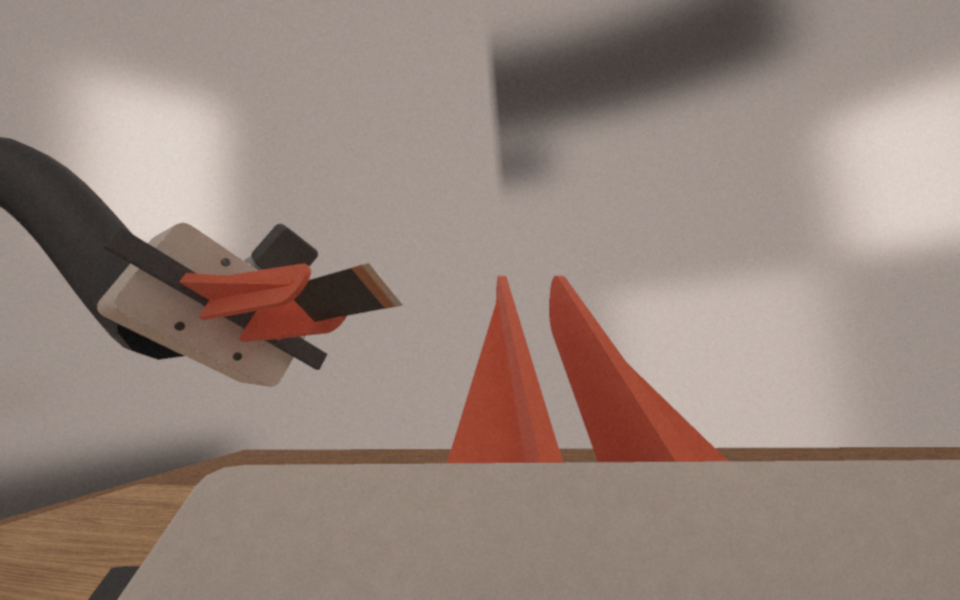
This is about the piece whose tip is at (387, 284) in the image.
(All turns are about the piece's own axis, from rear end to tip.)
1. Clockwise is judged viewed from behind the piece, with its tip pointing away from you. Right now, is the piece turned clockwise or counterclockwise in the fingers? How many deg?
12° counterclockwise
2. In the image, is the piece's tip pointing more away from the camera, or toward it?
Toward
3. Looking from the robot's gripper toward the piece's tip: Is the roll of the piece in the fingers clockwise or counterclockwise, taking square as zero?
Counterclockwise
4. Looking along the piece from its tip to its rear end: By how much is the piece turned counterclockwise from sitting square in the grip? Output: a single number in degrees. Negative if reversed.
-12
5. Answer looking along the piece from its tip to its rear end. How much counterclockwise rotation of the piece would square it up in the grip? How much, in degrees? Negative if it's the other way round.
12
